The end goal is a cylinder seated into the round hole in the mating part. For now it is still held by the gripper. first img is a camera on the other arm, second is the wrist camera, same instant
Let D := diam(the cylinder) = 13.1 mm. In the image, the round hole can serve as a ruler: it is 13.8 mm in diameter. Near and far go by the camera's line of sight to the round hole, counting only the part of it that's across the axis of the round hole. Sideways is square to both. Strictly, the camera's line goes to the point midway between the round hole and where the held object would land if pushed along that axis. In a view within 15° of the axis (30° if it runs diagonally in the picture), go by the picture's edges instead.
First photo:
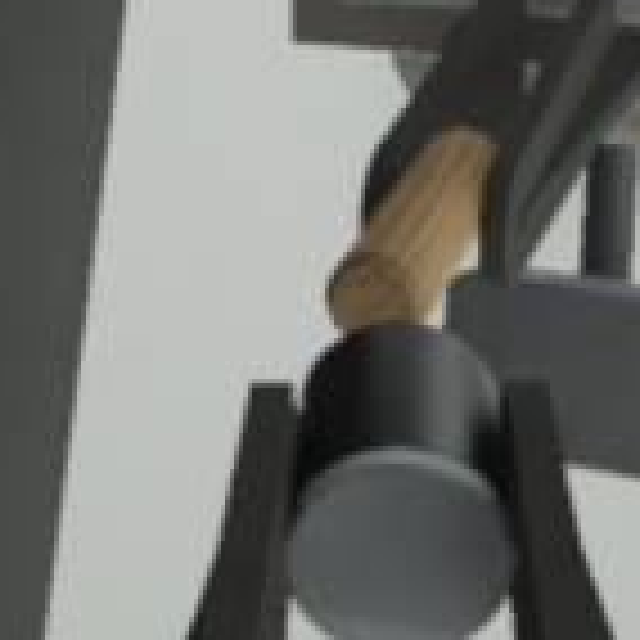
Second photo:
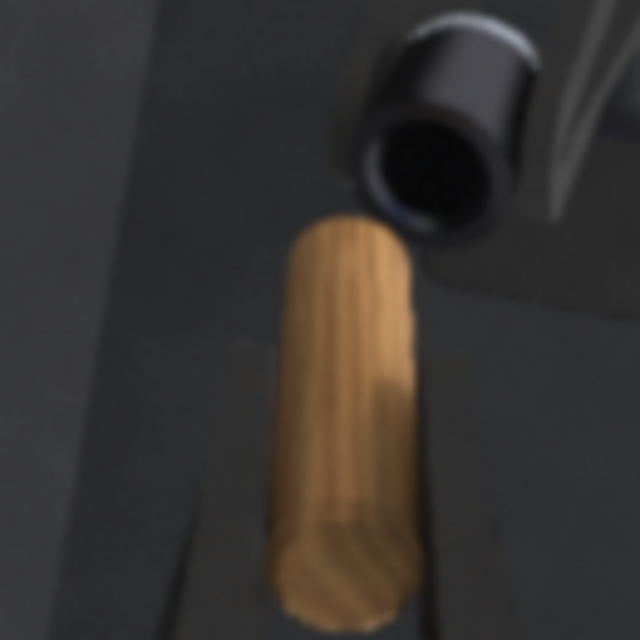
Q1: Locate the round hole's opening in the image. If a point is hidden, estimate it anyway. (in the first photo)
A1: (398, 408)
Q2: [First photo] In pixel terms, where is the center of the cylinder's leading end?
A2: (372, 307)
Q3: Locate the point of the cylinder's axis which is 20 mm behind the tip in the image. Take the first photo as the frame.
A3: (416, 241)
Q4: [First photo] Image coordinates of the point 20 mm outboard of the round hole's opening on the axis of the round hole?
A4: (397, 308)
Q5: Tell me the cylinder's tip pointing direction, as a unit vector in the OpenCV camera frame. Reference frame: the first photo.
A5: [-0.30, 0.20, -0.93]
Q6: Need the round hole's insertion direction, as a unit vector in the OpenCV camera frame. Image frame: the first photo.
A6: [-0.01, 0.28, -0.96]
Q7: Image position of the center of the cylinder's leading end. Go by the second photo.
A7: (347, 265)
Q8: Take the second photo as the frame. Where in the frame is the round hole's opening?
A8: (428, 176)
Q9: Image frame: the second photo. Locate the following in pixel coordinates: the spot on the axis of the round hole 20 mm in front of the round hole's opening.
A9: (384, 267)
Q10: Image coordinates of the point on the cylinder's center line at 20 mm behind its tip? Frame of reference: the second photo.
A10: (346, 372)
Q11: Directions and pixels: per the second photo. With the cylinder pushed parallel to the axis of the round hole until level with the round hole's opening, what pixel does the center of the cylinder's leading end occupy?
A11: (404, 156)
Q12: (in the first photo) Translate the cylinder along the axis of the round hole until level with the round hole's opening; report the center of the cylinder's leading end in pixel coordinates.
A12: (369, 426)
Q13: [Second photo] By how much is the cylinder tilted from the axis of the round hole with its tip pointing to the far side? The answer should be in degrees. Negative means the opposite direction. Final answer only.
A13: 10
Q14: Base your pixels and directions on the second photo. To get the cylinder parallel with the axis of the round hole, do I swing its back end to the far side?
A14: yes
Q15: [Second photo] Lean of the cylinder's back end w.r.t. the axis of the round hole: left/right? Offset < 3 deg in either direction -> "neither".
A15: right
